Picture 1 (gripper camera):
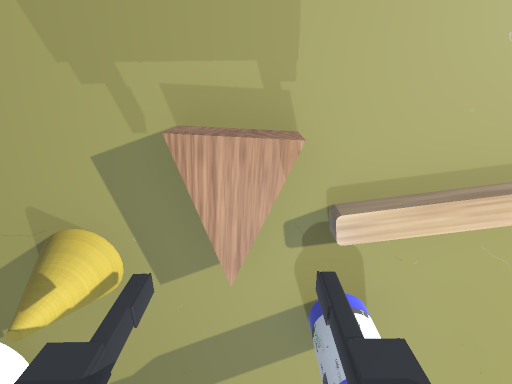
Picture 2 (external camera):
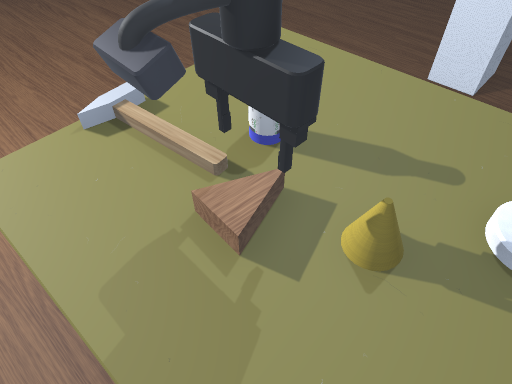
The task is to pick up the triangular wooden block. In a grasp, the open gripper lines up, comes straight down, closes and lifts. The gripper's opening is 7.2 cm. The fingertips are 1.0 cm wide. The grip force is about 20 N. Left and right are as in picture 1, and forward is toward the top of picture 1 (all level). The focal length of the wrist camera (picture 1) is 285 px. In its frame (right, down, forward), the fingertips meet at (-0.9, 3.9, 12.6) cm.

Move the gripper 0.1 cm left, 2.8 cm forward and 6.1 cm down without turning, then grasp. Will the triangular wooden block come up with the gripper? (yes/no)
yes

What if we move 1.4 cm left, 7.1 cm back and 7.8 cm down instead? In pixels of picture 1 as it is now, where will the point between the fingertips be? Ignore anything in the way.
(225, 292)

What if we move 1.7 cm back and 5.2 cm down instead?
(240, 250)
